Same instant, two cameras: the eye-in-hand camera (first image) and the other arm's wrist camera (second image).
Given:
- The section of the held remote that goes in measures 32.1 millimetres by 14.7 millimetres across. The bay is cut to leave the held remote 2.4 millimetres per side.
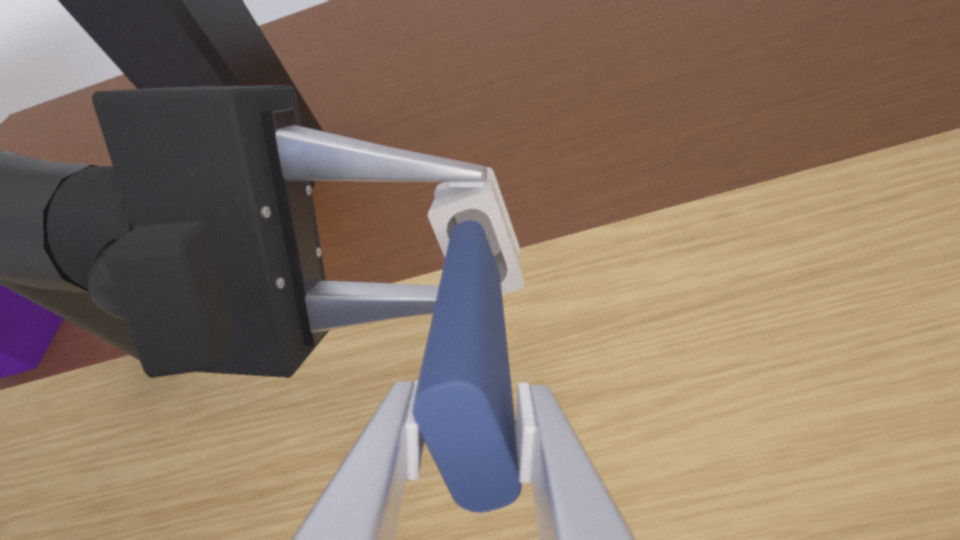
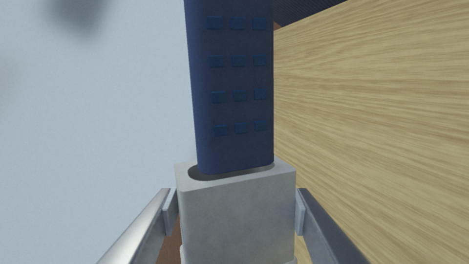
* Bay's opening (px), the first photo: [477, 250]
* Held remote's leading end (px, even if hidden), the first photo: [475, 255]
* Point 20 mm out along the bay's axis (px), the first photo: [476, 266]
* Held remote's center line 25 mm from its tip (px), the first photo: [474, 277]
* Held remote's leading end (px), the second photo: [236, 164]
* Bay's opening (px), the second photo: [231, 166]
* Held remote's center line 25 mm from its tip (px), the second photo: [233, 104]
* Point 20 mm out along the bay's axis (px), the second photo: [229, 120]
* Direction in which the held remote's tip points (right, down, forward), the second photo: [0.04, 0.97, 0.23]
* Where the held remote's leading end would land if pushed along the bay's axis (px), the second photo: [236, 167]
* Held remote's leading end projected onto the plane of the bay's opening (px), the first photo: [475, 254]
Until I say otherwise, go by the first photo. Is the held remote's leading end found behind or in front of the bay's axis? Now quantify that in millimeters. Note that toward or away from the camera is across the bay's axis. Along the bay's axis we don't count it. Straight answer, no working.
2.1 mm behind
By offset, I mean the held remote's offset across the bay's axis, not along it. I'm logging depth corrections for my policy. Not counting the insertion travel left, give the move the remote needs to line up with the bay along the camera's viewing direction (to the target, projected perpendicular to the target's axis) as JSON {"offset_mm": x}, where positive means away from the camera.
{"offset_mm": -2.1}
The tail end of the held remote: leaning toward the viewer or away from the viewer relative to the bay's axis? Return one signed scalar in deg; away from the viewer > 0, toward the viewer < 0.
0
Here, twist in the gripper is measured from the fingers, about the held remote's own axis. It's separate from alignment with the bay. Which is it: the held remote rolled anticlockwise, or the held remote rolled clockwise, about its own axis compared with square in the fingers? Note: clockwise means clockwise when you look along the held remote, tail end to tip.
Anticlockwise
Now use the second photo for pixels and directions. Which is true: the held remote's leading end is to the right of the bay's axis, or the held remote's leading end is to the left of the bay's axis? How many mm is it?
2.0 mm right
